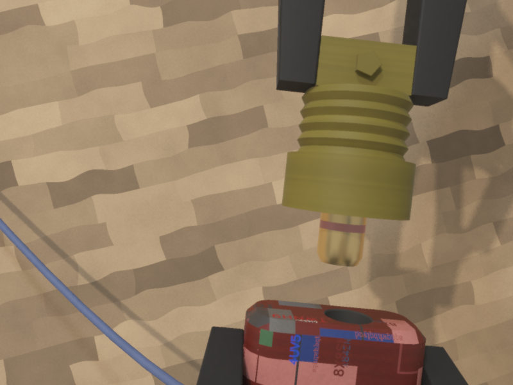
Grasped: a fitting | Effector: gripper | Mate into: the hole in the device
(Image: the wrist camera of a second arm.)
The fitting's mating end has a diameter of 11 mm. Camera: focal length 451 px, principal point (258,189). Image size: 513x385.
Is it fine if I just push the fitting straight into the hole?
Not yet. Move the fitting 4 mm right and 8 mm away from the camera. Then slide it straight in.
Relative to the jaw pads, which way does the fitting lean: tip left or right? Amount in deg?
0°
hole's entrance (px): (348,316)
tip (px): (338,262)
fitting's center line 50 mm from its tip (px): (361,56)
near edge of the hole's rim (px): (347,322)
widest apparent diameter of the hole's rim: 47 px
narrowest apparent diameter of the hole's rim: 12 px
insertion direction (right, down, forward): [-0.11, 0.99, 0.02]
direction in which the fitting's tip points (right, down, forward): [-0.11, 0.99, 0.02]
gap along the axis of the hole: 15 mm
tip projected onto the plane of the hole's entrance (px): (331,322)
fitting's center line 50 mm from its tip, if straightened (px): (361,56)
